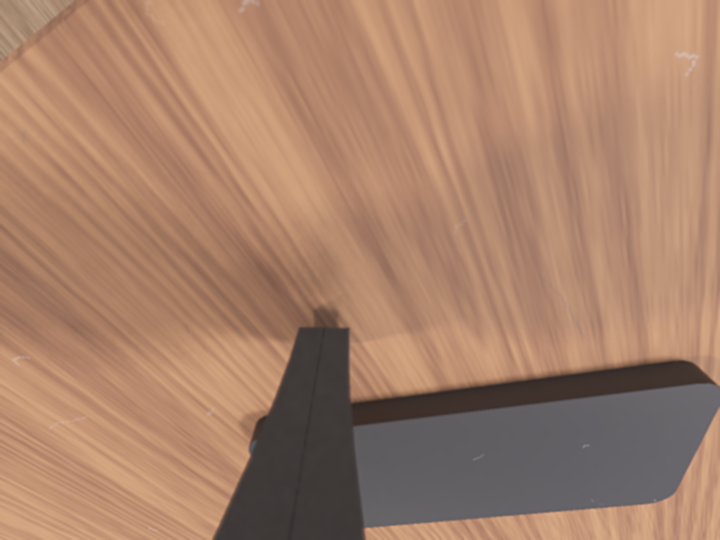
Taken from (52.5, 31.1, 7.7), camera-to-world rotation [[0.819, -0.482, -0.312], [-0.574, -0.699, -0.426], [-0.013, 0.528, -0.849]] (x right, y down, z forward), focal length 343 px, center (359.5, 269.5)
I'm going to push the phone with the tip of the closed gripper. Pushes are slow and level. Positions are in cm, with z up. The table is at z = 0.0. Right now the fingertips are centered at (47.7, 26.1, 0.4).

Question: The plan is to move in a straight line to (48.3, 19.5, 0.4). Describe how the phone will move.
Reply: It slides along with almost no turn.

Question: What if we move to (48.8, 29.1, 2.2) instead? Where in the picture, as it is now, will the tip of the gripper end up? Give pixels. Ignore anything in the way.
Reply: (264, 284)

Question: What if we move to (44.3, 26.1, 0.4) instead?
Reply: (240, 385)

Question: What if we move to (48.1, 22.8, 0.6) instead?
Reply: (400, 400)
